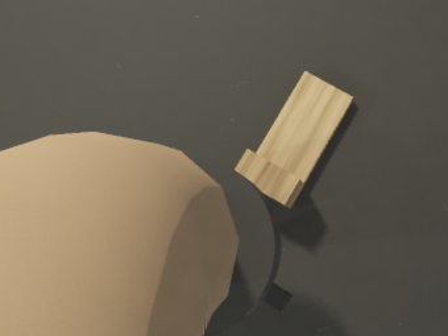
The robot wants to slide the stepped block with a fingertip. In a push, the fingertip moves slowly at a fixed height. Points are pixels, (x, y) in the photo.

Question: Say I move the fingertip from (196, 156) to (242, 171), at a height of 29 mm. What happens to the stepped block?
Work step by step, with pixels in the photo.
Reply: In the photo, it goes mostly right.
The center of mass is at (286, 154). Projected to the push's height, it's at (283, 150).
The push's line passes below the center of mass.
Pushing right, below the center of mass, turns it counterclockwise.
Answer: It slides, and turns counterclockwise by about 10° (seen from above).
